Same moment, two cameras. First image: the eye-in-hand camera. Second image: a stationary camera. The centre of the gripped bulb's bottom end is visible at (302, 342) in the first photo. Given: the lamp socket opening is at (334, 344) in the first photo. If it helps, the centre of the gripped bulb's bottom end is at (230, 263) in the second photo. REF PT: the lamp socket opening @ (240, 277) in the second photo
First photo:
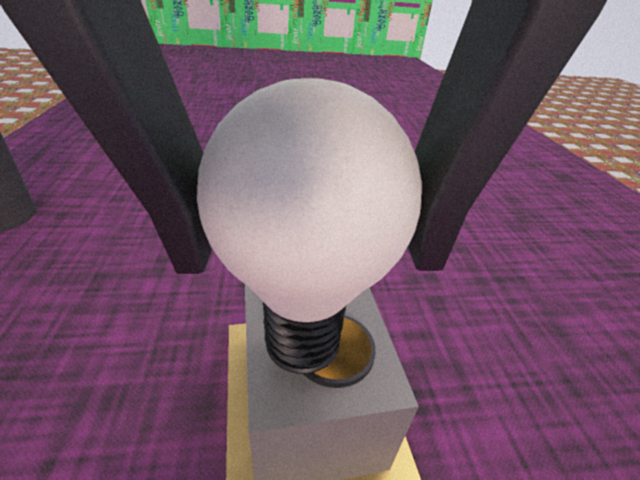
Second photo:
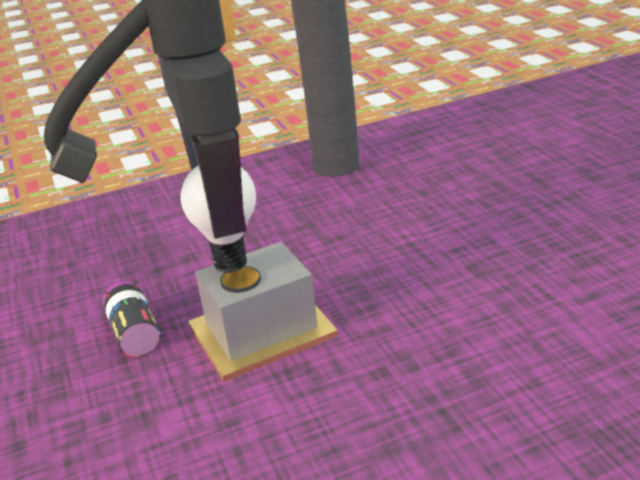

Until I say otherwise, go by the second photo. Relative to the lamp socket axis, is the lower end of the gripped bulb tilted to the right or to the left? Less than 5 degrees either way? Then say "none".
none
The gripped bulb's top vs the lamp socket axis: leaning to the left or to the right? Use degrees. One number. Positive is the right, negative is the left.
0.1
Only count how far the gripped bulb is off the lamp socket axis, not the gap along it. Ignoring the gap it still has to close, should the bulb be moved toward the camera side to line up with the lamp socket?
Yes
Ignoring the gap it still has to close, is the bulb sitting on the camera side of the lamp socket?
No
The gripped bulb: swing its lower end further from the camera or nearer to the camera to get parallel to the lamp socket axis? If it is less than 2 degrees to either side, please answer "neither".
neither
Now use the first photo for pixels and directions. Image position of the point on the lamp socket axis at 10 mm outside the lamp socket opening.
(336, 327)
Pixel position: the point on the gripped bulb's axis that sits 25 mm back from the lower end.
(305, 290)
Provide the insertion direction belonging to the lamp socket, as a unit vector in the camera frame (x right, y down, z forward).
[-0.07, 0.80, 0.60]
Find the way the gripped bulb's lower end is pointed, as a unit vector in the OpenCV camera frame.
[-0.06, 0.80, 0.60]
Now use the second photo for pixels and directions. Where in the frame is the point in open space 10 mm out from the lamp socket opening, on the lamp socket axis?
(238, 266)
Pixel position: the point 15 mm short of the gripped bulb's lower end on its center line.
(227, 247)
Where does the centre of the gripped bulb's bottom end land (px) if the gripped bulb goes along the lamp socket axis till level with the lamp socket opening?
(231, 270)
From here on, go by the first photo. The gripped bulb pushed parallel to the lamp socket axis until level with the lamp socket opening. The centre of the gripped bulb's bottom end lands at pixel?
(301, 353)
